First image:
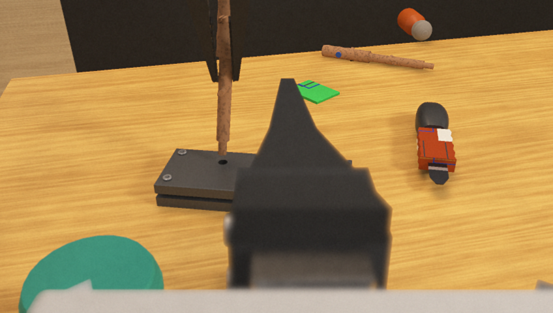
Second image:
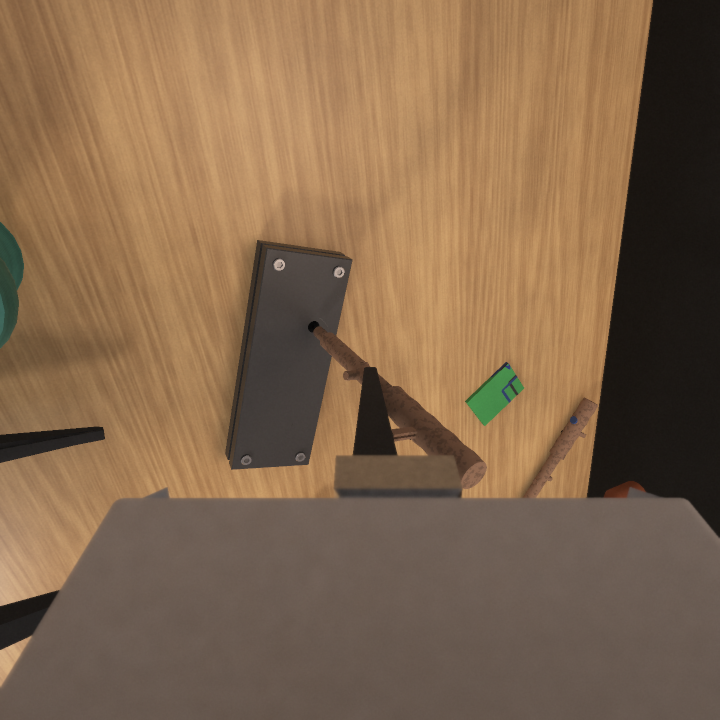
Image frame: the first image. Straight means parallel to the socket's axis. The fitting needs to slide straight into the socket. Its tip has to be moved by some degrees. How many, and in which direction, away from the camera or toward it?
7 degrees, away from the camera.

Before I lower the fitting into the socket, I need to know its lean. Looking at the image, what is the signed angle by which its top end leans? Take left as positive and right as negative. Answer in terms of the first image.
-6°

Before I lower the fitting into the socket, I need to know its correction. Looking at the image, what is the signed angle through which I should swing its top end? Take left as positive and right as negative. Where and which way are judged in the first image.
6°
